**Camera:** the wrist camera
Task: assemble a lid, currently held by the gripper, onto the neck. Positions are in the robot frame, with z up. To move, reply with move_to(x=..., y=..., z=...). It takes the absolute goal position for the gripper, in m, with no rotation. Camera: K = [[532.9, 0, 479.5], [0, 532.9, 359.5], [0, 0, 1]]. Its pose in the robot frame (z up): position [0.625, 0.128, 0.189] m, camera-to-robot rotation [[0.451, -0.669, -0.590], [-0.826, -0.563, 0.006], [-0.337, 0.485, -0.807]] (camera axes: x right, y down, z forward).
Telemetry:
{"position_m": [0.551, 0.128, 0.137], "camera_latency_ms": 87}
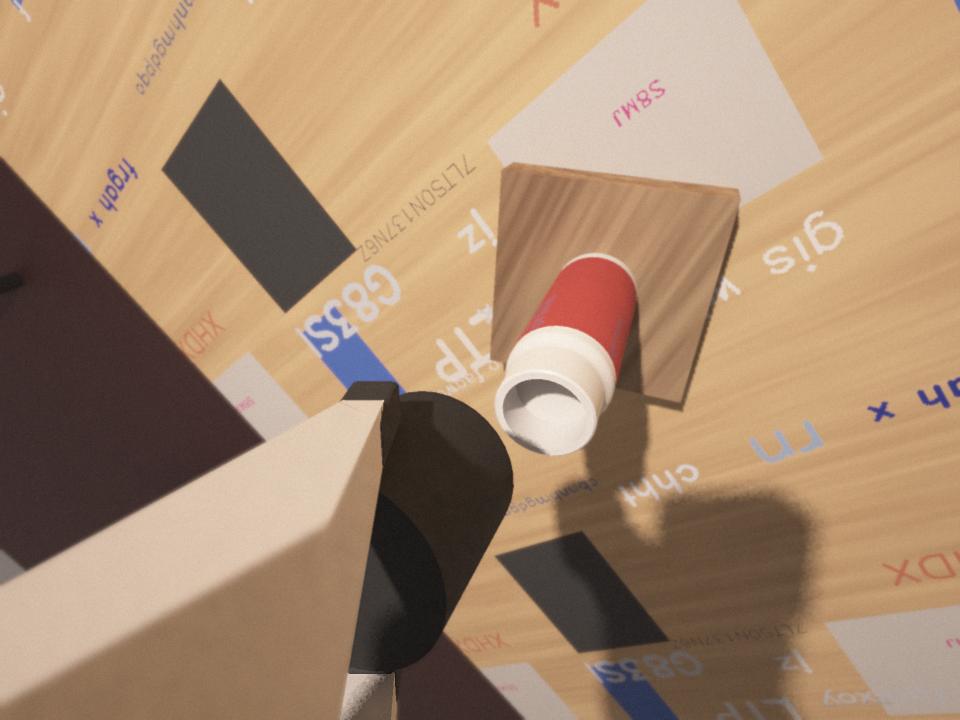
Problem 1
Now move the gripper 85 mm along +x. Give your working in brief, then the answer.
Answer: Now at [0.551, 0.128, 0.137]
Move by [0.085, 0.000, 0.000]
x: 0.551 + 0.085 = 0.636
y: 0.128 + 0.000 = 0.128
z: 0.137 + 0.000 = 0.137
Final answer: move_to(x=0.636, y=0.128, z=0.137)
